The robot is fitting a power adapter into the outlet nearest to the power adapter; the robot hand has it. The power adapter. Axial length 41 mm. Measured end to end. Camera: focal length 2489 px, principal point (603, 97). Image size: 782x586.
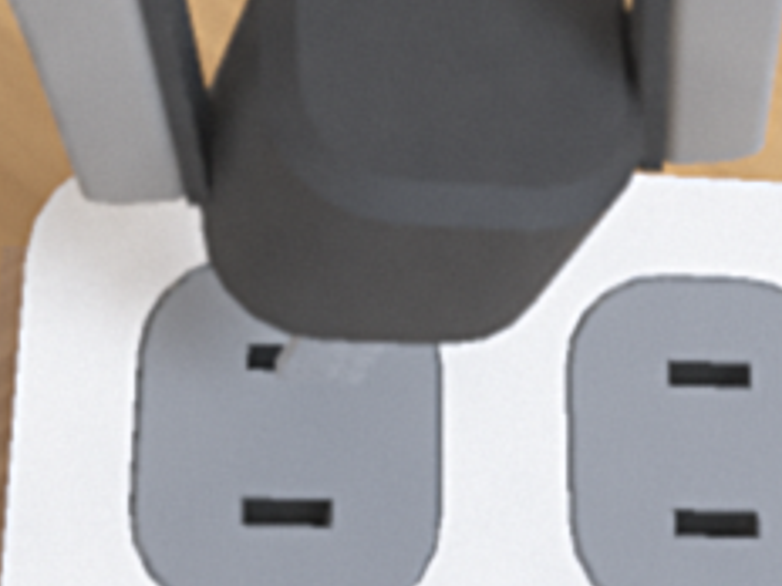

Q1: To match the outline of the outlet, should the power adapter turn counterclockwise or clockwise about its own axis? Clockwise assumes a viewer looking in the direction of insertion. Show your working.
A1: Across its leading end, its midline runs from (271, 294) to (352, 297)
Matched to the outlet, that would run from (271, 292) to (352, 300)
So it's rolled about 3° counterclockwise
Final answer: clockwise

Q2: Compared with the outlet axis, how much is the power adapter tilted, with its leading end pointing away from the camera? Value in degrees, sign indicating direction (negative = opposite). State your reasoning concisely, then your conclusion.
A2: If it were straight, the power adapter would be seen about 21° from end-on
It's seen about 26° from end-on
Its top leans 26 - 21 = 5° away from the camera, so its leading end points toward the camera
Final answer: -5

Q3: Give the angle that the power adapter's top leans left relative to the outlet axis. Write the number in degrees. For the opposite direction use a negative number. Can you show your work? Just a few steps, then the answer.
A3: Leading end at (312, 296)
30 mm back along its center line: (415, 124)
If it were straight, that would be at (354, 137)
The difference has a component of 55.4 px right
At about 15.2 px/mm, that's 55.4 / 15.2 = 3.6 mm
Its top leans asin(3.6 / 30) = 7° that way, so its leading end points left
Final answer: -7

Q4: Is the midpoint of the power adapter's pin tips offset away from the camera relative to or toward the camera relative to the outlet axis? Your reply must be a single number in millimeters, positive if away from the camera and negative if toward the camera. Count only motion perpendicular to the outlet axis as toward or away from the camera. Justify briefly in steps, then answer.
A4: Leading end at (312, 296), outlet at (289, 434)
Gap along the axis ≈ 11.9 mm
Pushed straight in, it lands at (299, 347)
Its miss has a component of 86.8 px away from the camera
Scale that way ≈ 11.96 px/mm
Offset = 86.8 / 11.96 = 7.3 mm
Final answer: 7.3

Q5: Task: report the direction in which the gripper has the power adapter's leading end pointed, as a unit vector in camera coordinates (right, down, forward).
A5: [-0.32, 0.45, 0.83]

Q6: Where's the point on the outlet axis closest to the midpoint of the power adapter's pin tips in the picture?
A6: (302, 387)
